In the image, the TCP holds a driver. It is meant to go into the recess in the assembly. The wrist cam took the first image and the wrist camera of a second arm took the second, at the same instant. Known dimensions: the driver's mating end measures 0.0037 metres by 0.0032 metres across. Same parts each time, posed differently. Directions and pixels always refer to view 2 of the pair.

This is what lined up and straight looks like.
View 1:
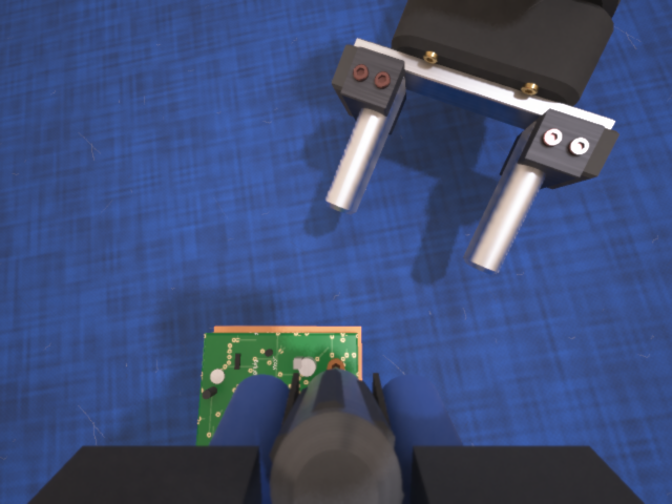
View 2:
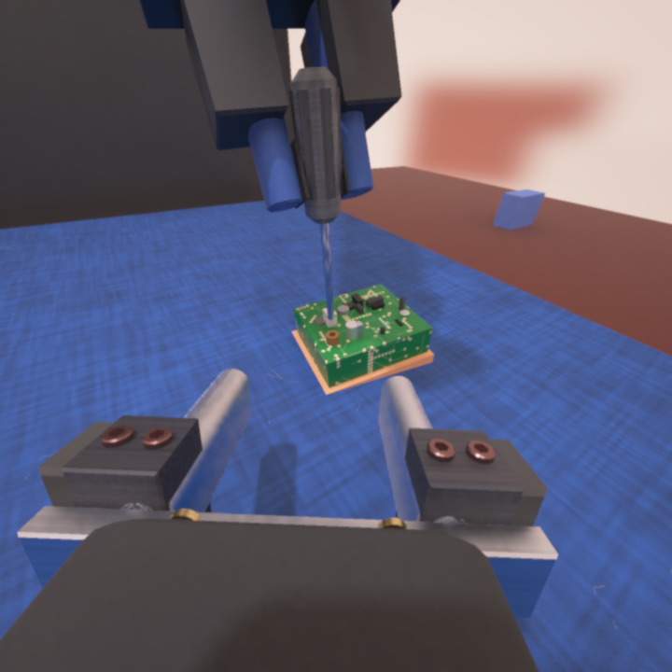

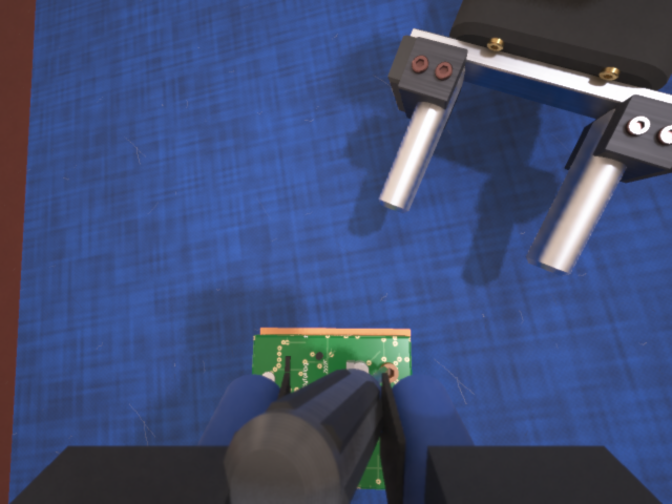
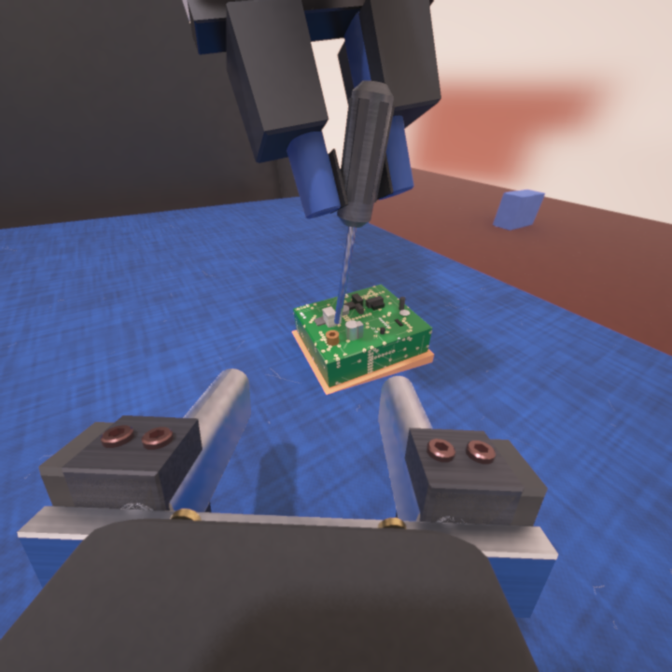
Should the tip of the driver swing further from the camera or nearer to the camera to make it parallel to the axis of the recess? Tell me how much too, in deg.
further, 5°

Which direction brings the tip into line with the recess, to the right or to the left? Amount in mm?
left, 3.1 mm

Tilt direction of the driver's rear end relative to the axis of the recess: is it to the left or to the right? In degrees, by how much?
right, 11°

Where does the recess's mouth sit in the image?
x=332, y=334

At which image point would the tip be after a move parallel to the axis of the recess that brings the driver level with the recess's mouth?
x=338, y=334
